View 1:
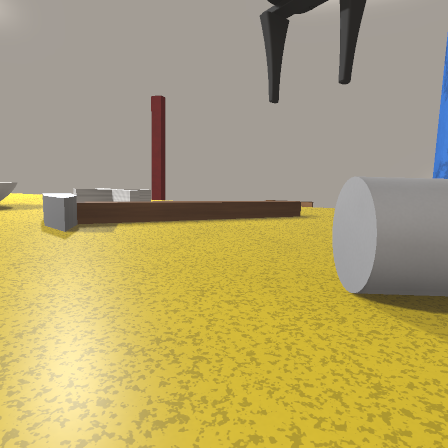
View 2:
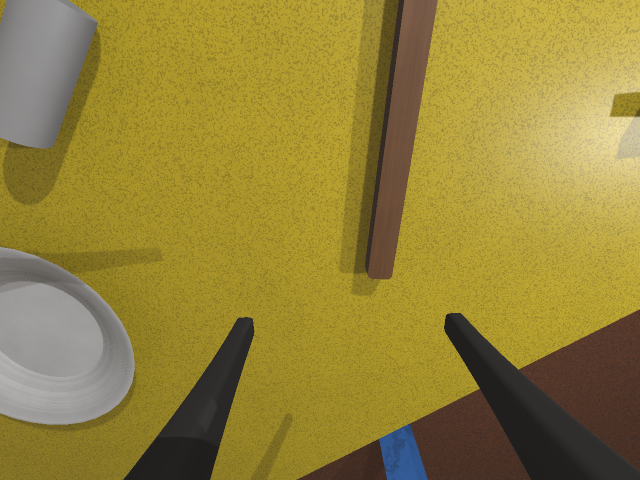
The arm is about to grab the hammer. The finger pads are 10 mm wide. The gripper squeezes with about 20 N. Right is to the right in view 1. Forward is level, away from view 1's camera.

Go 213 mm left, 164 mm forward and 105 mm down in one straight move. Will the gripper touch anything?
Yes
